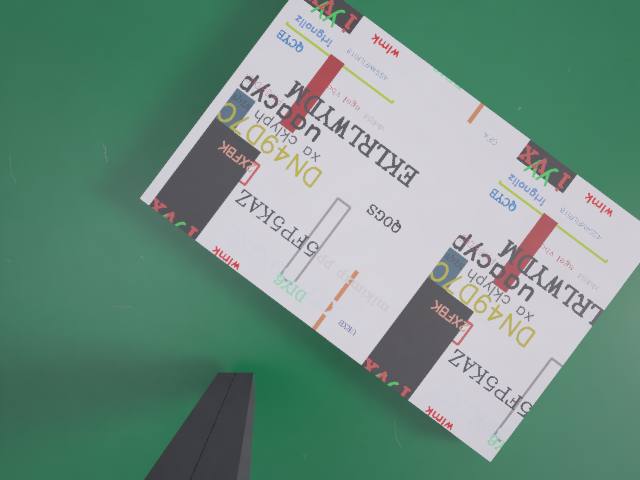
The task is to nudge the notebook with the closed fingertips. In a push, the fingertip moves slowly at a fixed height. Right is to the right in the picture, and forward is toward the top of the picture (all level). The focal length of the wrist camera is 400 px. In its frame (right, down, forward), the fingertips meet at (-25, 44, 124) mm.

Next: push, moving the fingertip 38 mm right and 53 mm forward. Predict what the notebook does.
It slides, and turns clockwise by about 10° (seen from above).

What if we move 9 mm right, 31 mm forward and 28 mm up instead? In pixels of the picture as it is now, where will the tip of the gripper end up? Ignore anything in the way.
(252, 292)

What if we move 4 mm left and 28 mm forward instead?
(224, 292)

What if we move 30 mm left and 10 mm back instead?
(139, 415)
